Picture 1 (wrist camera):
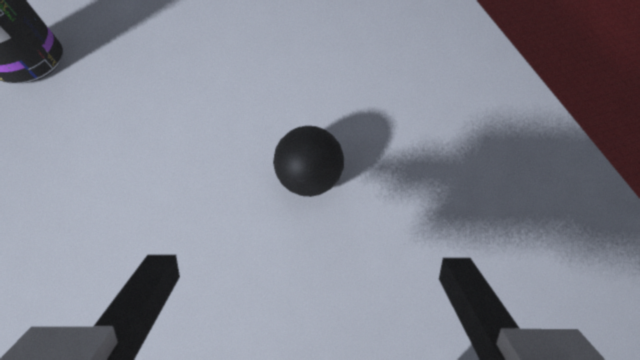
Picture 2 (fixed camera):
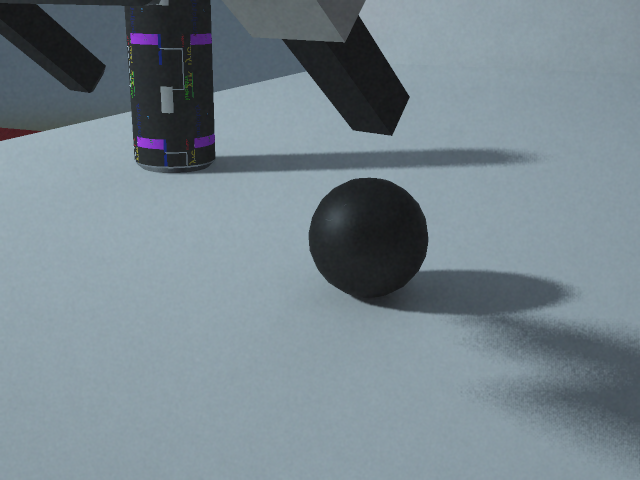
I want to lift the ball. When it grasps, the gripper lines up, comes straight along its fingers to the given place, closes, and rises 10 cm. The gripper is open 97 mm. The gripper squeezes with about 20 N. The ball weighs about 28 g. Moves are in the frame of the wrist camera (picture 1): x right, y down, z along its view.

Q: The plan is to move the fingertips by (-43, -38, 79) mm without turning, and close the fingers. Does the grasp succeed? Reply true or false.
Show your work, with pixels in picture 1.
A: Open fingertips: (162, 167) and (323, 169)
Their height above the table: 27 mm
Way in: a finger hits the ball at (327, 171).
Answer: false

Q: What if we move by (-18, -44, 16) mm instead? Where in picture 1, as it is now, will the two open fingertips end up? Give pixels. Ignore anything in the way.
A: (152, 148) and (383, 152)

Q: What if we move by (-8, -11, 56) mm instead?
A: (208, 217) and (389, 219)
